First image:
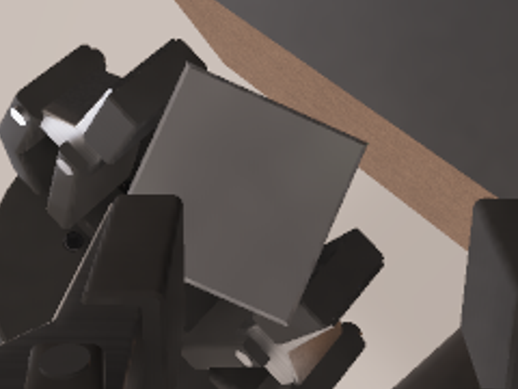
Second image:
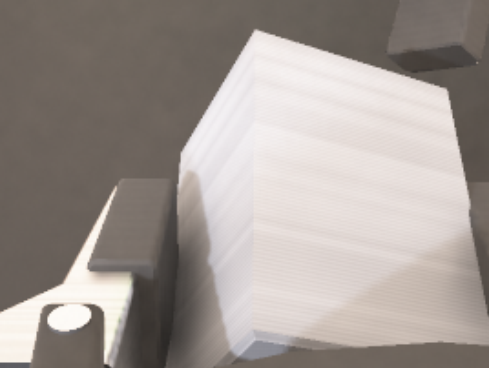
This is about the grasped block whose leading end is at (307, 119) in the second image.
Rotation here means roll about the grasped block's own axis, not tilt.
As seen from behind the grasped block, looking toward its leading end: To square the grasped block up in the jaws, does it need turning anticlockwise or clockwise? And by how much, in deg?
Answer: anticlockwise, 23 degrees
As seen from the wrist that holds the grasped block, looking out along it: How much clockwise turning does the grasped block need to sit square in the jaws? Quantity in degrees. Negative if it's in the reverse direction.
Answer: -23
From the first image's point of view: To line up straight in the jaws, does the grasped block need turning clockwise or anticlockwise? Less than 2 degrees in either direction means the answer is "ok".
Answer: clockwise
